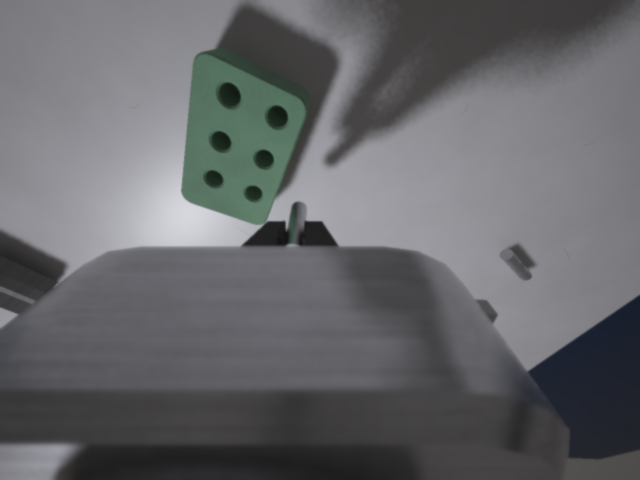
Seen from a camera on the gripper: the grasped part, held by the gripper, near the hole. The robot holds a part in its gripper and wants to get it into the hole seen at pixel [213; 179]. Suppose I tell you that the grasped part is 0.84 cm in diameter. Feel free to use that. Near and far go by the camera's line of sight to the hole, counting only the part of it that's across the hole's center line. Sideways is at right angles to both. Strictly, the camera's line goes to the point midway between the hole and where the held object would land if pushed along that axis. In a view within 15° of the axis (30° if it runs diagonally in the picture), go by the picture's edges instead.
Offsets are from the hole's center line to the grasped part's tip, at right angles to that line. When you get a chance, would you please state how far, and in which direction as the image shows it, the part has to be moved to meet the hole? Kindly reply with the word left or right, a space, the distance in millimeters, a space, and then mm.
left 44 mm
